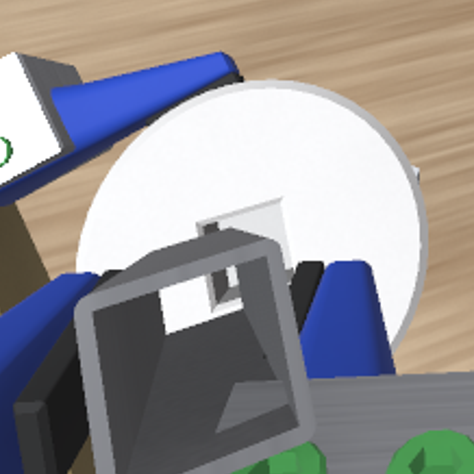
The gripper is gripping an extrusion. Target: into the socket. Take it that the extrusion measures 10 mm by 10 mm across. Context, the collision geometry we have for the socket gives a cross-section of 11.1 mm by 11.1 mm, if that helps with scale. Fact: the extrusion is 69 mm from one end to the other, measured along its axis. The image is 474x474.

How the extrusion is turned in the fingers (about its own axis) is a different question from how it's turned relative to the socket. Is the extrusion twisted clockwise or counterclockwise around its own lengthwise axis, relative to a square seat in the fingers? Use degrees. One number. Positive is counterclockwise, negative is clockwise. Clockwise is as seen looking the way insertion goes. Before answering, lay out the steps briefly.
Across its tip, its midline runs from (152, 298) to (243, 268)
Square in the fingers, that would run from (152, 286) to (243, 280)
So it's rolled about 15° counterclockwise
=> 15
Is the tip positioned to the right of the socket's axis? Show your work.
Tip at (198, 283), socket at (248, 253)
Gap along the axis ≈ 26.9 mm
Pushed straight in, it lands at (222, 259)
Its miss has a component of 25.3 px left
Scale that way ≈ 7.25 px/mm
Offset = 25.3 / 7.25 = 3.5 mm
=> no
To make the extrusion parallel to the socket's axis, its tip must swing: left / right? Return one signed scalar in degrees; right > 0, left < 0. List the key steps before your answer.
Tip at (198, 283)
50 mm back along its center line: (197, 328)
If it were straight, that would be at (100, 380)
The difference has a component of 91.4 px right
At about 15.89 px/mm, that's 91.4 / 15.89 = 5.8 mm
Its rear end leans asin(5.8 / 50) = 7° that way, so its tip points left
=> 7
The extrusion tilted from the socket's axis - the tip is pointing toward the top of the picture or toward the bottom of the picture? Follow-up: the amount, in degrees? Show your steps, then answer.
Tip at (198, 283)
50 mm back along its center line: (197, 328)
If it were straight, that would be at (100, 380)
The difference has a component of 47.2 px toward the top of the picture
At about 16.67 px/mm, that's 47.2 / 16.67 = 2.8 mm
Its rear end leans asin(2.8 / 50) = 3° that way, so its tip points toward the bottom of the picture
=> down, 3 degrees
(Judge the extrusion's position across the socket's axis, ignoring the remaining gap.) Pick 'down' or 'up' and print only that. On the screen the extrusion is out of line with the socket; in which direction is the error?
down
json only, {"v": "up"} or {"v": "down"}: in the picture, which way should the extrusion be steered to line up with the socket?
{"v": "up"}
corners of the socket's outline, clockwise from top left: (201, 226), (279, 202), (295, 280), (216, 306)
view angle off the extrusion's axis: 3 degrees
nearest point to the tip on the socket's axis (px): (230, 275)
